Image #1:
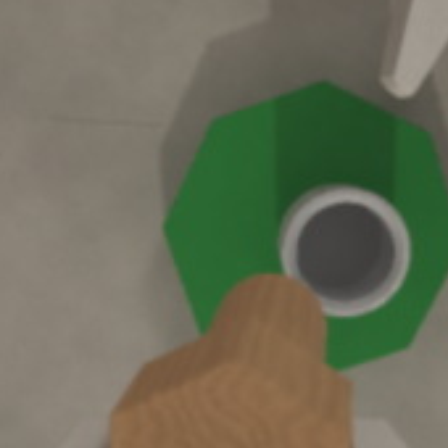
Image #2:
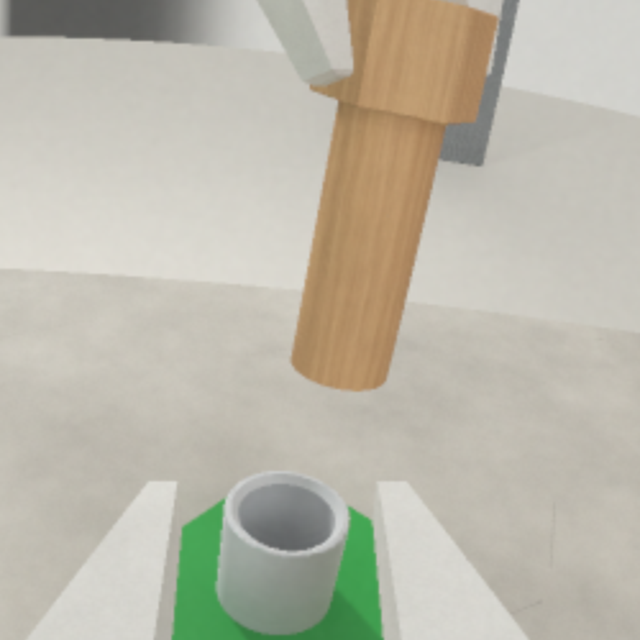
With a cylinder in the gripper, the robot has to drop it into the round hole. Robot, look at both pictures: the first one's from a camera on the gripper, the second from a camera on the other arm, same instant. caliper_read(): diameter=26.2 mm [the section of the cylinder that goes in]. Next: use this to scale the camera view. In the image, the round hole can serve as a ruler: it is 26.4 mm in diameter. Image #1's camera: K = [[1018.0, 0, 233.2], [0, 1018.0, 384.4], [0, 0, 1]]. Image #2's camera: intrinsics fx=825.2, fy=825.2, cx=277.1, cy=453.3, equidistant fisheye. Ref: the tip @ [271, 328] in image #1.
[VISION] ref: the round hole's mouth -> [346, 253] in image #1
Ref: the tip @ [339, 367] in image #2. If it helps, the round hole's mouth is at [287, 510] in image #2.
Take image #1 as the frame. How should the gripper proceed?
Swing the cylinder's back end 5° to the right and 4° toward the top of the picture, pivoting on its tip. Move the cylinder 20.5 mm to the right and 14.5 mm toward the top of the picture. Then slide it straight in.
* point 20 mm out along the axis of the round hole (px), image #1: [354, 261]
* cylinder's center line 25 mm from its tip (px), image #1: [263, 356]
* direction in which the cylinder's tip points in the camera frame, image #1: [0.10, -0.30, 0.95]
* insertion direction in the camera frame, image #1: [0.01, -0.23, 0.97]
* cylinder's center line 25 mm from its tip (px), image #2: [357, 280]
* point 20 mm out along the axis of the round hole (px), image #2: [297, 452]
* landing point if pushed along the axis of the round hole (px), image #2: [321, 459]
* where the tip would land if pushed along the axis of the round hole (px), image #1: [268, 307]
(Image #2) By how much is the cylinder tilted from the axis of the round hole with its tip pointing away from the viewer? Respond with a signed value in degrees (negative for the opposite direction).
-7
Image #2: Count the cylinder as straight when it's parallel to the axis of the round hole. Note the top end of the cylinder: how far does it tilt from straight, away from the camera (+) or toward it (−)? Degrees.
7°
